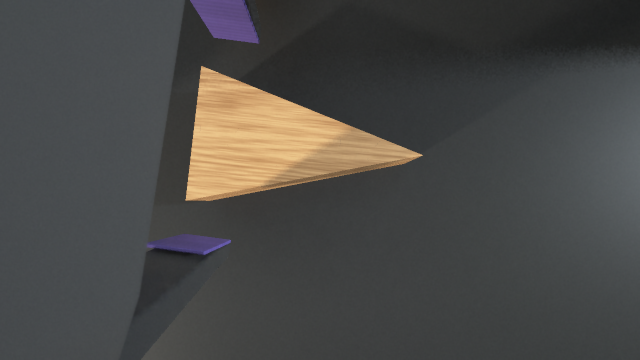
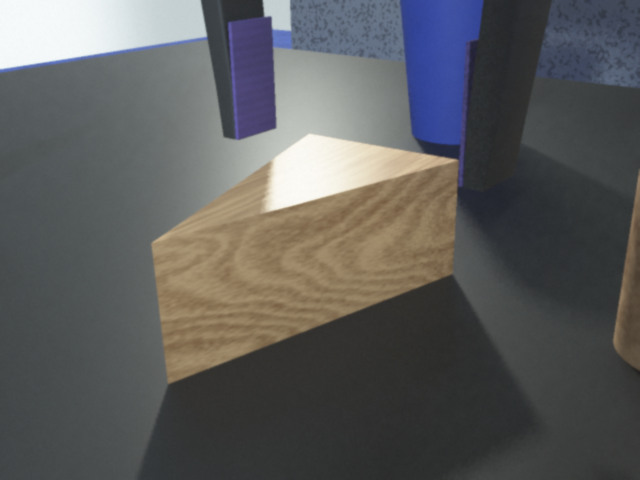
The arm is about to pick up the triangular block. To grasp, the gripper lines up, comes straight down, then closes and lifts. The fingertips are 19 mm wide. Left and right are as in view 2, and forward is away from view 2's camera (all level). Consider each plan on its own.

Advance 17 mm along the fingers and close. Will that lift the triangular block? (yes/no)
yes

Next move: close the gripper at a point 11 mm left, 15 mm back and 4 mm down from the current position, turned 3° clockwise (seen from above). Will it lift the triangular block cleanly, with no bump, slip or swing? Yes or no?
Yes

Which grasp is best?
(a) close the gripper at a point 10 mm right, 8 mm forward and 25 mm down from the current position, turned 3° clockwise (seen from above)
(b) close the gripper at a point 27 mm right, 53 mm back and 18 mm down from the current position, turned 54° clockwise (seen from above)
(a)

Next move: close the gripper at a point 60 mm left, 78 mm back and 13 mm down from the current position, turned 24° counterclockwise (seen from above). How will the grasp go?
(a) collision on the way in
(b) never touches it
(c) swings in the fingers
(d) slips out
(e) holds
b

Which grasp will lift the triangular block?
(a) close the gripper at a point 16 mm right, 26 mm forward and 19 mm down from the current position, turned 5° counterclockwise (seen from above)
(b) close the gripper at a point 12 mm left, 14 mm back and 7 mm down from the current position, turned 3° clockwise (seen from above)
(b)

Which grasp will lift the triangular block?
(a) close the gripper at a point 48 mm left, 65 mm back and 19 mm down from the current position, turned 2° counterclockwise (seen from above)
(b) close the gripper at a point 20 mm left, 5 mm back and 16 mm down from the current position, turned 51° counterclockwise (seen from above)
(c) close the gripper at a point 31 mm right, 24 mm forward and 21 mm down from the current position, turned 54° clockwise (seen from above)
(a)

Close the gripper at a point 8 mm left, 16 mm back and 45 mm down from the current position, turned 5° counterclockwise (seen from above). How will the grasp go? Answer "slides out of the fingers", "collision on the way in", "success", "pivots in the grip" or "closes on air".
collision on the way in

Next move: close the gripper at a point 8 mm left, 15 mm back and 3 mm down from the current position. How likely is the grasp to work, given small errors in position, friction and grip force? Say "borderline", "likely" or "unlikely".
borderline
